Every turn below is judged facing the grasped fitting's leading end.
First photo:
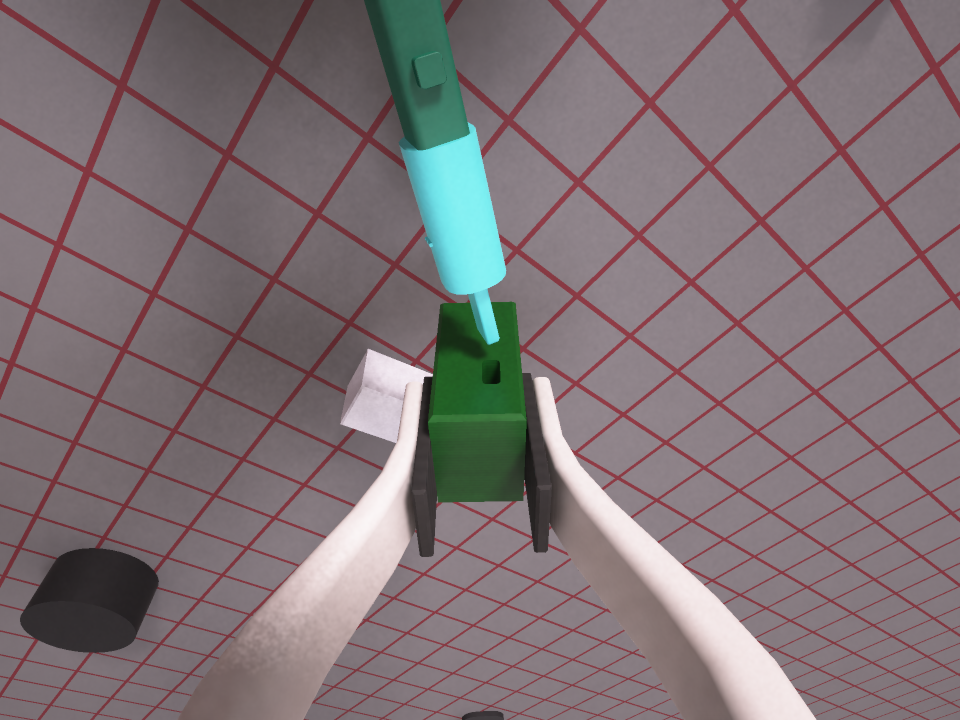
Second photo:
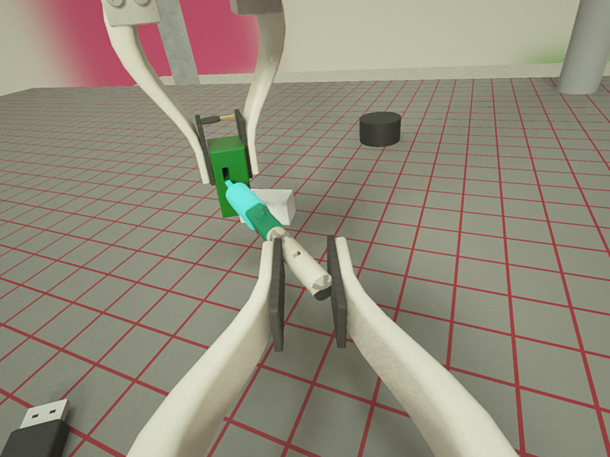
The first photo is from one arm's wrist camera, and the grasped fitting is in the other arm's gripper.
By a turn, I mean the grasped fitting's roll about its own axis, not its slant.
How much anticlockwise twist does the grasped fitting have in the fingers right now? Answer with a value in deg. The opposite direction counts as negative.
-20
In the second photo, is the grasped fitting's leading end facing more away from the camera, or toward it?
Away
